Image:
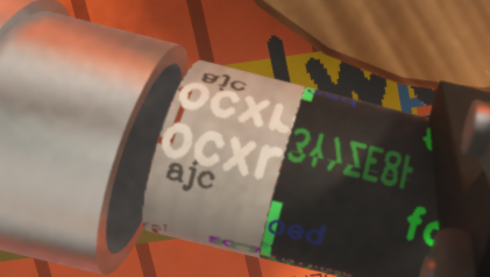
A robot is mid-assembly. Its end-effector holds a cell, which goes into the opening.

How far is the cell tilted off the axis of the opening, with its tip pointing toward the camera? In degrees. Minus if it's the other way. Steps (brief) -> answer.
If it were straight, the cell would be seen about 79° from end-on
It's seen about 79° from end-on
Its rear end leans 79 - 79 = 0°
Answer: 0
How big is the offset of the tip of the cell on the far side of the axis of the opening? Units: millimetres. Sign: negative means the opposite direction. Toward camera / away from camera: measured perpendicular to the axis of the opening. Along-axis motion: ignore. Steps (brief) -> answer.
Tip at (174, 142), opening at (147, 155)
Gap along the axis ≈ 2.9 mm
Pushed straight in, it lands at (155, 138)
Its miss has a component of 1.6 px away from the camera
Scale that way ≈ 1.54 px/mm
Offset = 1.6 / 1.54 = 1.0 mm
Answer: 1.0
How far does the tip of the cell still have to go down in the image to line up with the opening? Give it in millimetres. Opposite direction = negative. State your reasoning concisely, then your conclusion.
Tip at (174, 142), opening at (147, 155)
Gap along the axis ≈ 2.9 mm
Pushed straight in, it lands at (155, 138)
Its miss has a component of 19.0 px up in the image
Scale that way ≈ 6.93 px/mm
Offset = 19.0 / 6.93 = 2.7 mm
Answer: 2.7
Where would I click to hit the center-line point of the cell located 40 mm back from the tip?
(428, 205)
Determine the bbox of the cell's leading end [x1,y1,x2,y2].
[140, 59, 202, 229]
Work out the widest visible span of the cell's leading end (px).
179 px
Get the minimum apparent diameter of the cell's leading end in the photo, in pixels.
33 px
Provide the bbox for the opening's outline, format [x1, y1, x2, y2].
[106, 63, 182, 253]
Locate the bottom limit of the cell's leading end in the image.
(146, 230)
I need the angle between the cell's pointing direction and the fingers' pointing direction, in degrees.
89 degrees
